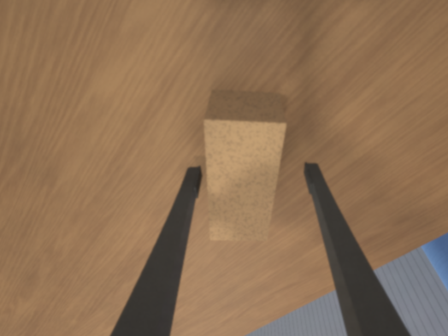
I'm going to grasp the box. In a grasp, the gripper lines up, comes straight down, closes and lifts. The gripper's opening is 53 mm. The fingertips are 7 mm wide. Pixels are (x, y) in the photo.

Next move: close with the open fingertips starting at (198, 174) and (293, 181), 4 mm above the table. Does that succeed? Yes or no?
Yes
